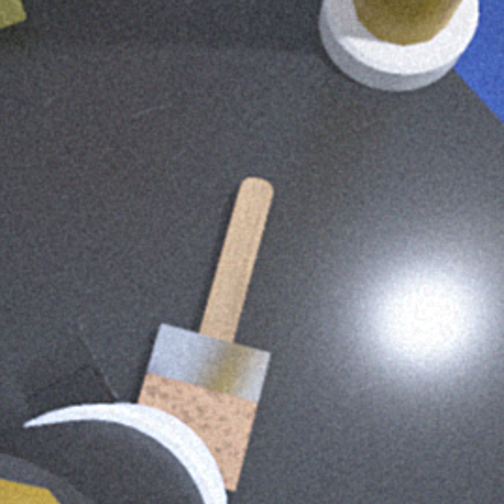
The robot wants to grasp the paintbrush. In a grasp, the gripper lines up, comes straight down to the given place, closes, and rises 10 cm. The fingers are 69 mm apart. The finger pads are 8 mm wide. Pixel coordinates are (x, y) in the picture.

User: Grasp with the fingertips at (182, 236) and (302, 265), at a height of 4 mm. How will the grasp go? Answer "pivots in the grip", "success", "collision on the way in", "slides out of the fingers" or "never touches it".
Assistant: success
